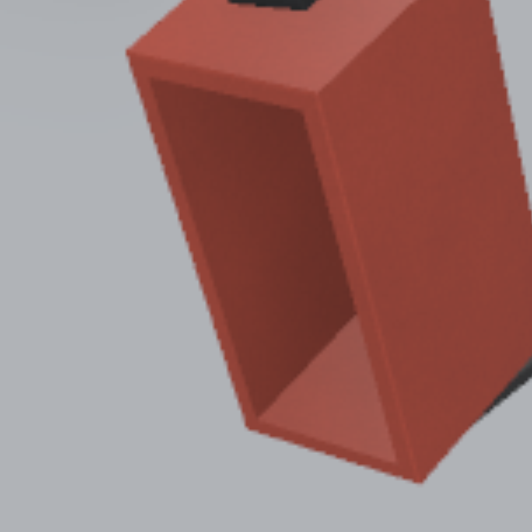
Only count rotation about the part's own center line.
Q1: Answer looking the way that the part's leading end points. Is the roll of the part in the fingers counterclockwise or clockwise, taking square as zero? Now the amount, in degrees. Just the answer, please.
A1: 5 degrees counterclockwise
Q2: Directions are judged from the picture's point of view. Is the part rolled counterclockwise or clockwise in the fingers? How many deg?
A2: 5 degrees clockwise
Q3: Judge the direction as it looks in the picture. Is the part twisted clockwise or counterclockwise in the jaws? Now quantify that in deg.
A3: 5 degrees clockwise
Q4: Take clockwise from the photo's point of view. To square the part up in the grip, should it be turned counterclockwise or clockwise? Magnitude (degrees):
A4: 5 degrees counterclockwise
